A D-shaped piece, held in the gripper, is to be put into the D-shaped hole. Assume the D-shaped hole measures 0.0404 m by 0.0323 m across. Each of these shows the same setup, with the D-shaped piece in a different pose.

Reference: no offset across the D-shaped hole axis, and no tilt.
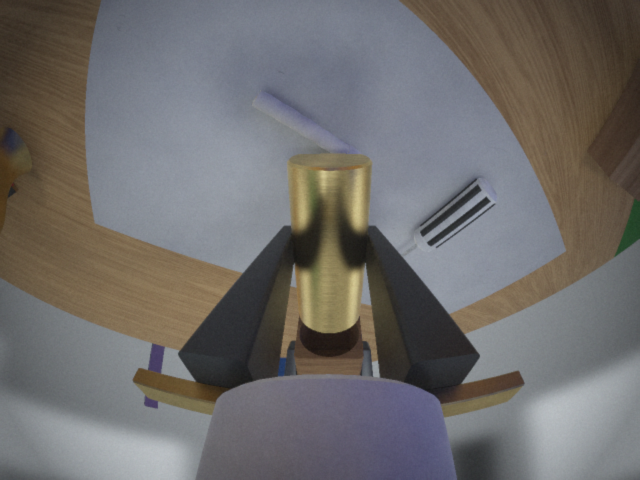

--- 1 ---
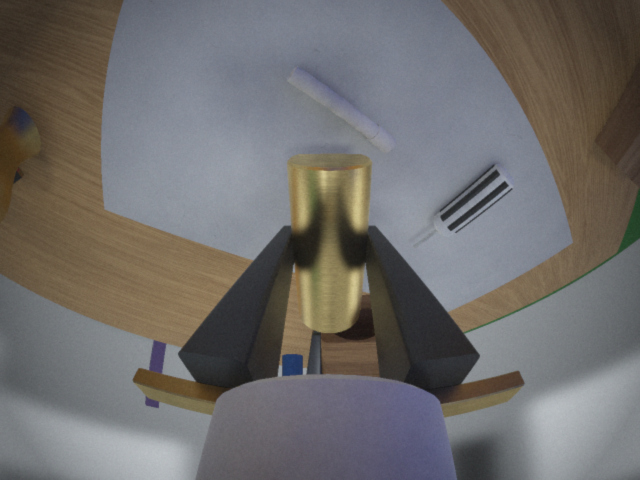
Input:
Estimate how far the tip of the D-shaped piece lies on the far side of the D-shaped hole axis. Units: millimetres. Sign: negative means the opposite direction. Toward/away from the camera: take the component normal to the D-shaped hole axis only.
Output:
-6
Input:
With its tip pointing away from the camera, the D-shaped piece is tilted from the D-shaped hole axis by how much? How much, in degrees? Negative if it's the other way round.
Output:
0
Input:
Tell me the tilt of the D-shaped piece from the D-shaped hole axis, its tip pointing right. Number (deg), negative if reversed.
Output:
0
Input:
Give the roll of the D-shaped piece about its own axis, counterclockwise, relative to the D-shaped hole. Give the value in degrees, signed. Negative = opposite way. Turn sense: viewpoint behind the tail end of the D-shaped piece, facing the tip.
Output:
0

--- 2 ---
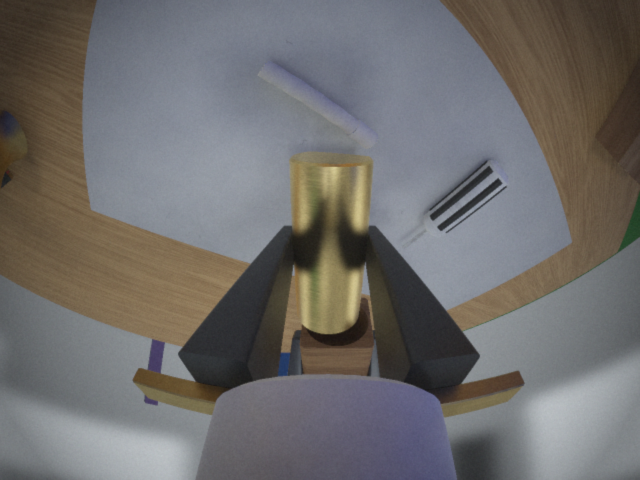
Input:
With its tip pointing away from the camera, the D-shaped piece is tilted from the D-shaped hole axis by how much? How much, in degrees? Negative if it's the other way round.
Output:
-3
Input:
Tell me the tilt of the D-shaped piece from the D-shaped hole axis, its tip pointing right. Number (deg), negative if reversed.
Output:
-1
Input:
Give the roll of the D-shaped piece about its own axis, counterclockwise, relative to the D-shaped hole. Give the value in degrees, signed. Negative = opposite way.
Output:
-22

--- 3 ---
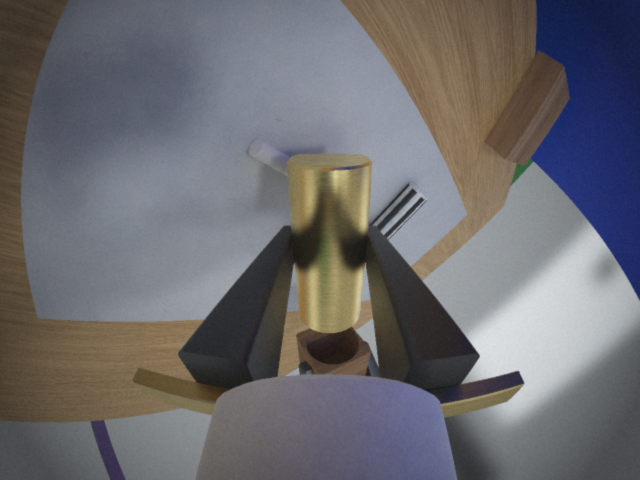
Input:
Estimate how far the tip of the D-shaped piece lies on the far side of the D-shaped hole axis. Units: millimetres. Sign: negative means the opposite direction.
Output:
-9
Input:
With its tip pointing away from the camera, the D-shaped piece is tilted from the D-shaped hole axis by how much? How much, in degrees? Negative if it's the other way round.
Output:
0
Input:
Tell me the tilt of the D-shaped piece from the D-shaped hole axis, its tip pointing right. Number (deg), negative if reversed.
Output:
0
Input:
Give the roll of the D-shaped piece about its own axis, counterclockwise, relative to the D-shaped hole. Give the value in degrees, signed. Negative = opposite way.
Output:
-30

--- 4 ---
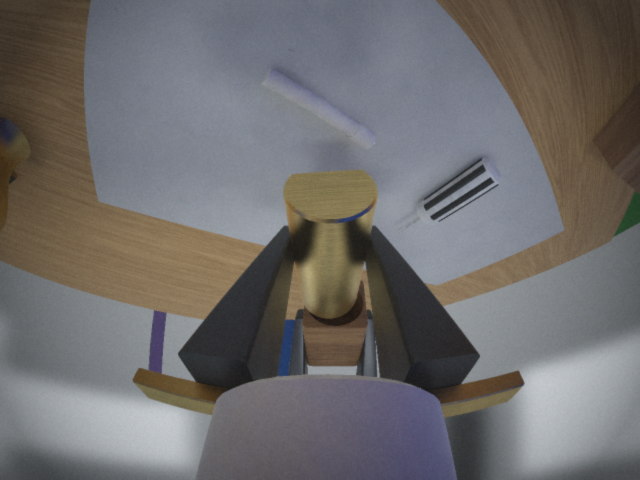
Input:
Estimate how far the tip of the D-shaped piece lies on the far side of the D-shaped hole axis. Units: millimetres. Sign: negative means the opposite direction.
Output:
-1
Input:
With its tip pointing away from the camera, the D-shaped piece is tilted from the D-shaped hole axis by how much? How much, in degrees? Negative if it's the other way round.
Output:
13
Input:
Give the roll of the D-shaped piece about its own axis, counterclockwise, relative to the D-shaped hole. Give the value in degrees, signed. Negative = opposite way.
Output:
7

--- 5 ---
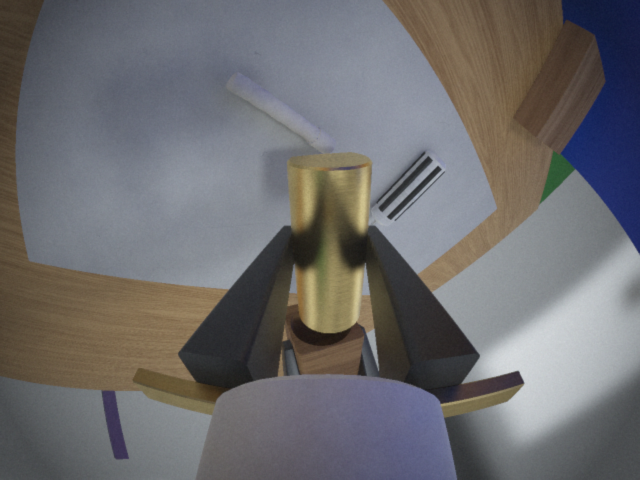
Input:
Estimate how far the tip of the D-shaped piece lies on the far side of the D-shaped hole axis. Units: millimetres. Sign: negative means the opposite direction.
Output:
-2
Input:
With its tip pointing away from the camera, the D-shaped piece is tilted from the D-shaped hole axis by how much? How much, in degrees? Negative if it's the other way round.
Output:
0
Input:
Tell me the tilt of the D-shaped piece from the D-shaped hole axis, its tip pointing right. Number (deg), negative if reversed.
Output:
0
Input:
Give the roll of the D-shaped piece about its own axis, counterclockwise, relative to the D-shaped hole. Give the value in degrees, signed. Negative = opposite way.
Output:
-1

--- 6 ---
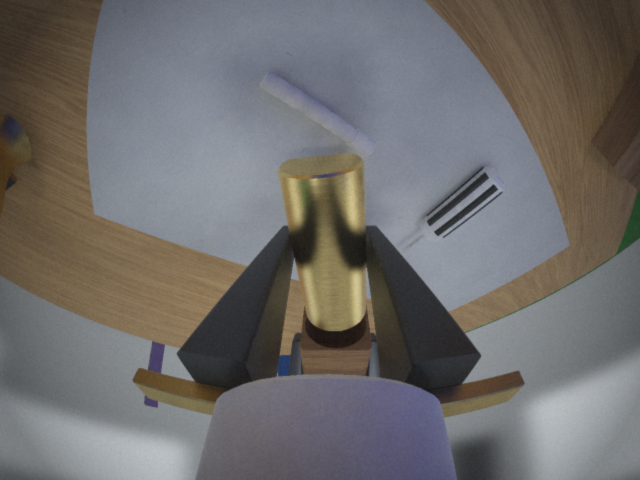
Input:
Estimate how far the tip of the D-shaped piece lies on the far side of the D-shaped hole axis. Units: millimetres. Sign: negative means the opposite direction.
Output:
3
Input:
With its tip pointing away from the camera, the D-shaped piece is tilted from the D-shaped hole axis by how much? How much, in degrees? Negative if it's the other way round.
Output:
4
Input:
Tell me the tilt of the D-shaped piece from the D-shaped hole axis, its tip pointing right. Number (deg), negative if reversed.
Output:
5
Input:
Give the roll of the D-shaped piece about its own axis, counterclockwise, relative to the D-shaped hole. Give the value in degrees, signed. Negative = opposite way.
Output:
0

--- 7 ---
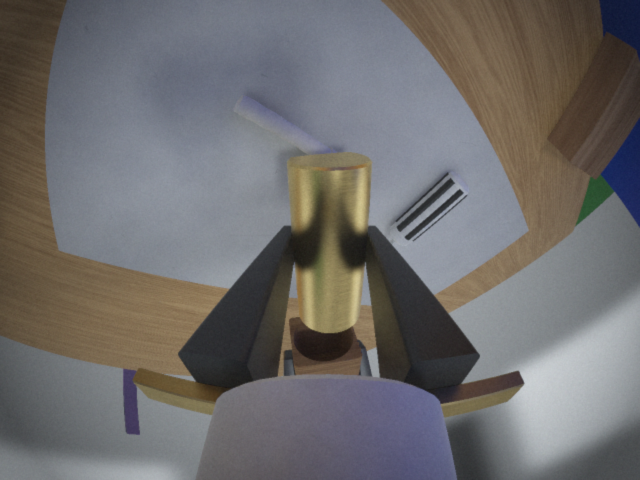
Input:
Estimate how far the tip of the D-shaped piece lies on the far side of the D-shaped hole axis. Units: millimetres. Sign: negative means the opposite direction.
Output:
2
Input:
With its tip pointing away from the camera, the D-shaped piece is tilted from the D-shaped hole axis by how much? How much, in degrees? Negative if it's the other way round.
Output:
0
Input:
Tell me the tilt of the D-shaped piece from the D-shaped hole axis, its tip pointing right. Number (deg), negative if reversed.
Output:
0
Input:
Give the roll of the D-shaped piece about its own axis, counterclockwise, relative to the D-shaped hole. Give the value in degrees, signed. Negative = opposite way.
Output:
13
